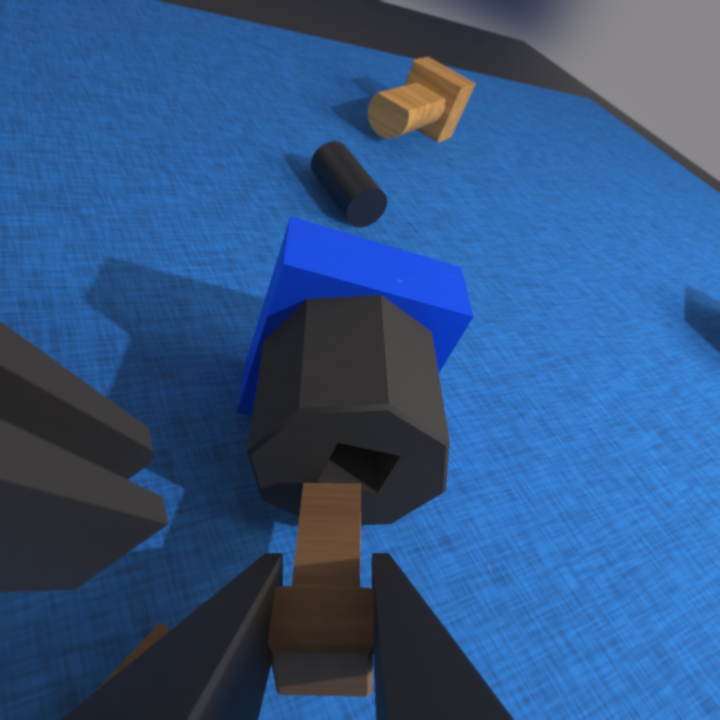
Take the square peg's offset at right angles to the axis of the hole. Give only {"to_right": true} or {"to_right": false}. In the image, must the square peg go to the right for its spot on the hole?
{"to_right": true}
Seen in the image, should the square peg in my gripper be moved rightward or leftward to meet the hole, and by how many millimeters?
Rightward, 6.3 mm
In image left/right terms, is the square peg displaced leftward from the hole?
Yes
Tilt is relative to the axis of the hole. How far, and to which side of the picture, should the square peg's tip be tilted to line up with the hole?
2° to the left
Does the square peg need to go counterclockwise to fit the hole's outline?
No
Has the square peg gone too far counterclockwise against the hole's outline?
Yes
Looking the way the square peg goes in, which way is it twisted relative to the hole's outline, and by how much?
Counterclockwise, 19°
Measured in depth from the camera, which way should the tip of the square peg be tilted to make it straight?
Toward the camera
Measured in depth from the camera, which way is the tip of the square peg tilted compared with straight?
Away from the camera
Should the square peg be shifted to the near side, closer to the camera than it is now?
Yes
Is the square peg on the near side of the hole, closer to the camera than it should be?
No
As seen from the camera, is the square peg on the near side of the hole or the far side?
far
